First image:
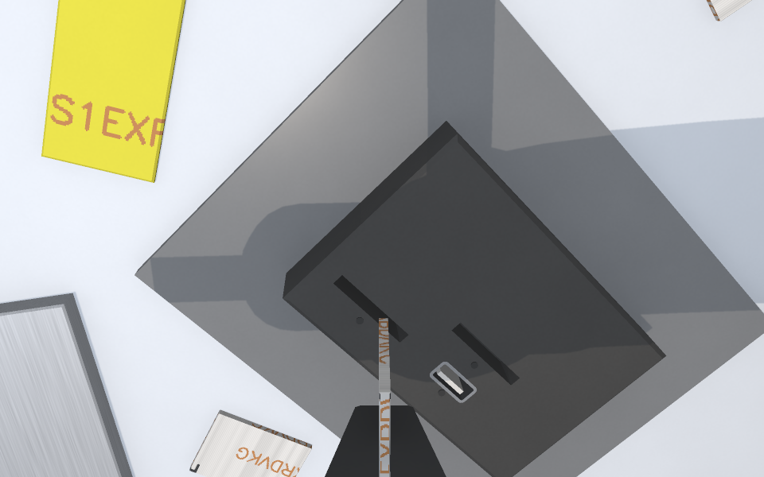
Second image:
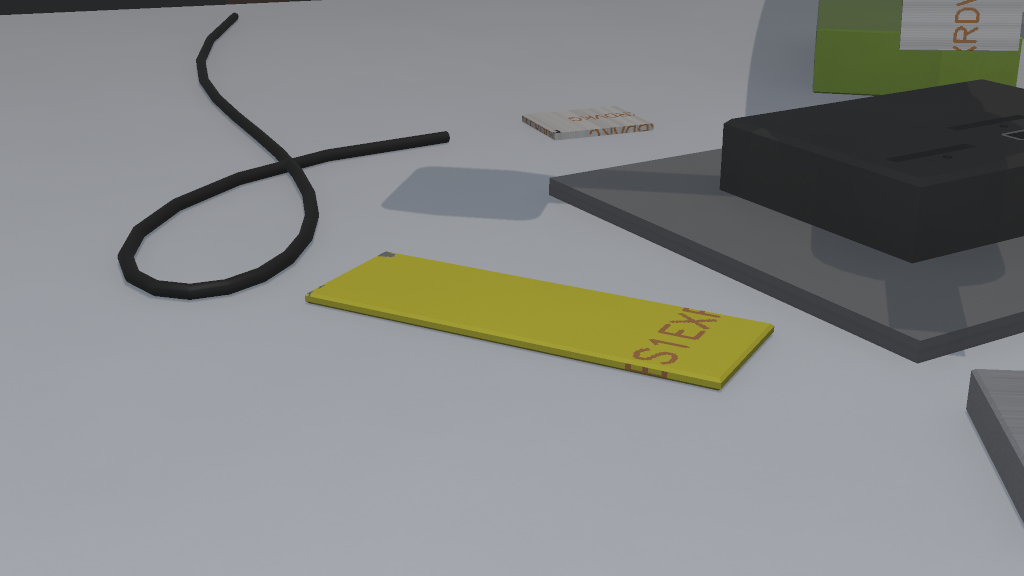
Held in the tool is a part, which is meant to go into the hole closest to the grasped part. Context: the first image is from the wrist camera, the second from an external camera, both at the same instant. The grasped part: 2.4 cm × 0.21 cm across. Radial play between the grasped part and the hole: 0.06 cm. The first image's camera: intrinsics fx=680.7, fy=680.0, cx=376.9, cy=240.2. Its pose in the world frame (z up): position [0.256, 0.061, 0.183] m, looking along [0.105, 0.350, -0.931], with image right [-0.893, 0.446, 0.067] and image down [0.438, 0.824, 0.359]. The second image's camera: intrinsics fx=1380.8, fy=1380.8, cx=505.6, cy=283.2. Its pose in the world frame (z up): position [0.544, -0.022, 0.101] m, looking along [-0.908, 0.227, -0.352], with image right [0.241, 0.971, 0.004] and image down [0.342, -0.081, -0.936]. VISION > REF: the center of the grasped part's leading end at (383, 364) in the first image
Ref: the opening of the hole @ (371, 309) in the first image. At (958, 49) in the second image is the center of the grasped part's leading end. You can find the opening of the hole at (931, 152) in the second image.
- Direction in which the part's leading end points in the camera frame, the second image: [0.05, 0.91, 0.40]
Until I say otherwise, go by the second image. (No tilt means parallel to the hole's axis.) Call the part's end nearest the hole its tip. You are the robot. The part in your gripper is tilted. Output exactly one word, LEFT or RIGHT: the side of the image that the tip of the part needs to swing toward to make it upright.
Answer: LEFT
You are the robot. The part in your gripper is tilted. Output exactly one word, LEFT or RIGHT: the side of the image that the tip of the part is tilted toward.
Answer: RIGHT
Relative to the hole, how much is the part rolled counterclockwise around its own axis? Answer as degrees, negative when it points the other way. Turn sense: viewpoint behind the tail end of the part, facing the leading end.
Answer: -44
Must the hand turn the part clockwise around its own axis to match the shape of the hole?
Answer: No
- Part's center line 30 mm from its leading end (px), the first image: (384, 441)
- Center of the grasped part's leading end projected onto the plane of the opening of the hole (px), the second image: (945, 152)
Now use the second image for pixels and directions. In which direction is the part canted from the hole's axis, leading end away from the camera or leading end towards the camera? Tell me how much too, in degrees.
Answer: Away, 4 degrees
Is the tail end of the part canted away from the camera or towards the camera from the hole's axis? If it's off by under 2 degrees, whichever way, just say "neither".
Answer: Towards
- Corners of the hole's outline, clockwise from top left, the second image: (884, 158), (965, 143), (977, 146), (895, 162)
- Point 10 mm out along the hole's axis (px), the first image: (374, 327)
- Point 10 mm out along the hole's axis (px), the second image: (936, 107)
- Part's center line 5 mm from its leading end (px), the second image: (960, 26)
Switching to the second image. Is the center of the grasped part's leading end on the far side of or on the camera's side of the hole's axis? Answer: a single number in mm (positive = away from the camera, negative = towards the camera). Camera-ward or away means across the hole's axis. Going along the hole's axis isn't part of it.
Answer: 1.7
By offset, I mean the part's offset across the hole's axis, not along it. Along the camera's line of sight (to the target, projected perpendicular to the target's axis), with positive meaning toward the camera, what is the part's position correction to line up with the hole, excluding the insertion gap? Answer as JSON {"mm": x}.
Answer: {"mm": 1.7}
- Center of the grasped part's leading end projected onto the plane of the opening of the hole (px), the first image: (376, 319)
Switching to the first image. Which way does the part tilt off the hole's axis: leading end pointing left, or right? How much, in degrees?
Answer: Right, 4 degrees
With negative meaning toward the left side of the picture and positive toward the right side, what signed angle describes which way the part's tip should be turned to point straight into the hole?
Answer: -4°
